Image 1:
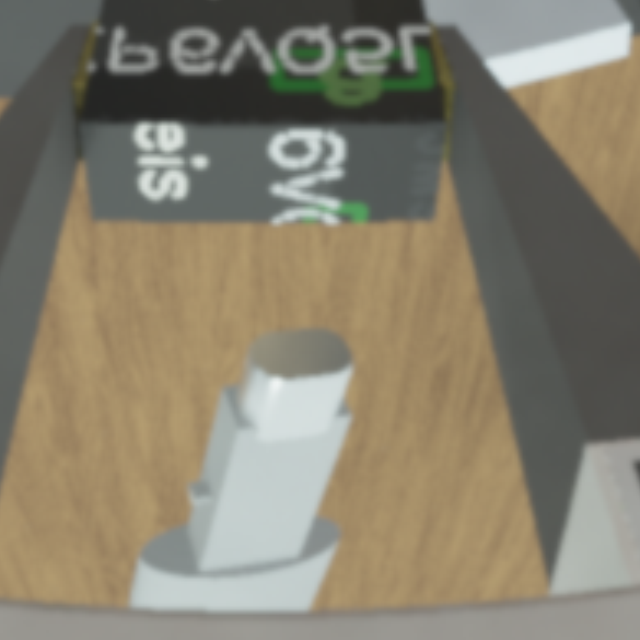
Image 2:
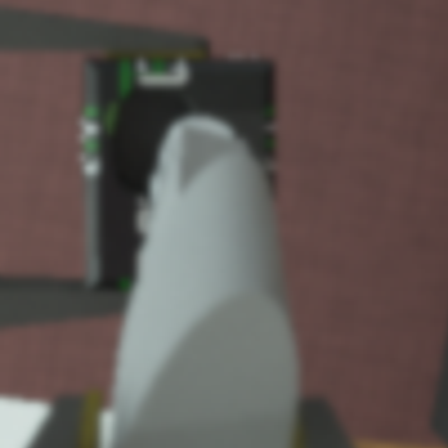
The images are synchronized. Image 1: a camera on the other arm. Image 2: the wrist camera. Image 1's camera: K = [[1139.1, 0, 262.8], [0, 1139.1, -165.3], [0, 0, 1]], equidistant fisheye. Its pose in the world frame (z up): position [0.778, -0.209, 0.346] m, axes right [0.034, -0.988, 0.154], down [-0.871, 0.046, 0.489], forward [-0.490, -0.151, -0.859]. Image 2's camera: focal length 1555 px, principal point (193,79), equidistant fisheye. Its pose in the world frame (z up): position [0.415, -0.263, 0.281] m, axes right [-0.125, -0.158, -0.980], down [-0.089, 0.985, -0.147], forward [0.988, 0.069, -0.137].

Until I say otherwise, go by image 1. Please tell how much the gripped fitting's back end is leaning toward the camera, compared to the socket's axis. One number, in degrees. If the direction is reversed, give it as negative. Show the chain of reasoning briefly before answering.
Leading end at (301,353)
50 mm back along its center line: (247,528)
If it were straight, that would be at (295,507)
The difference has a component of 25.2 px toward the camera
At about 4.63 px/mm, that's 25.2 / 4.63 = 5.4 mm
Its back end leans asin(5.4 / 50) = 6° that way, so its leading end points away from the camera
Answer: 6
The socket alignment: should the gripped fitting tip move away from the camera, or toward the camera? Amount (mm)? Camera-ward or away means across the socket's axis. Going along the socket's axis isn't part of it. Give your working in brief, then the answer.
Leading end at (301,353), socket at (310,163)
Gap along the axis ≈ 43.3 mm
Pushed straight in, it lands at (309,150)
Its miss has a component of 13.2 px away from the camera
Scale that way ≈ 5.52 px/mm
Offset = 13.2 / 5.52 = 2.4 mm
Answer: toward, 2.4 mm
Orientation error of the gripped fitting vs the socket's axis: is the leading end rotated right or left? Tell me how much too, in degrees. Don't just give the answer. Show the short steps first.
Leading end at (301,353)
50 mm back along its center line: (247,528)
If it were straight, that would be at (295,507)
The difference has a component of 45.8 px left
At about 5.57 px/mm, that's 45.8 / 5.57 = 8.2 mm
Its back end leans asin(8.2 / 50) = 9° that way, so its leading end points right
Answer: right, 9°
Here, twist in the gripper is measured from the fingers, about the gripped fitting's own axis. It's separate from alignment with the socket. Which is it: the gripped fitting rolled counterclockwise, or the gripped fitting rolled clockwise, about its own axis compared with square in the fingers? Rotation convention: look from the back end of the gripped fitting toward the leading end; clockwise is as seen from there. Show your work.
Across its leading end, its midline runs from (253,358) to (349,347)
Square in the fingers, that would run from (251,348) to (351,357)
So it's rolled about 16° clockwise
Answer: clockwise
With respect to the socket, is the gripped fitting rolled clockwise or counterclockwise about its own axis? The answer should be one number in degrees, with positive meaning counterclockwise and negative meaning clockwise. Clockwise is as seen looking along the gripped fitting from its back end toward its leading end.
-16
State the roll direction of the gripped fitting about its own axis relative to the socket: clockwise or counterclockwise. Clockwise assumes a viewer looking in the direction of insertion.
clockwise
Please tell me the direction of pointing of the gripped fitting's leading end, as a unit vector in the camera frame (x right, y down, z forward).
[0.17, -0.91, -0.37]
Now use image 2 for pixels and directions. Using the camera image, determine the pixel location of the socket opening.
(155,142)
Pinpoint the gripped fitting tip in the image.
(194,171)
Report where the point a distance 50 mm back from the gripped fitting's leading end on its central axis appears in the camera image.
(193,296)
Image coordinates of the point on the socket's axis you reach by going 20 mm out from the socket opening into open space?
(165,154)
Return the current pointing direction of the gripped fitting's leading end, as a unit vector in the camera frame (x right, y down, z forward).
[0.00, -0.22, 0.97]
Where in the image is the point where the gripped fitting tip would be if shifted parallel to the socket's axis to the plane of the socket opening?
(169,142)
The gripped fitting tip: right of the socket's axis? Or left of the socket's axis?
right
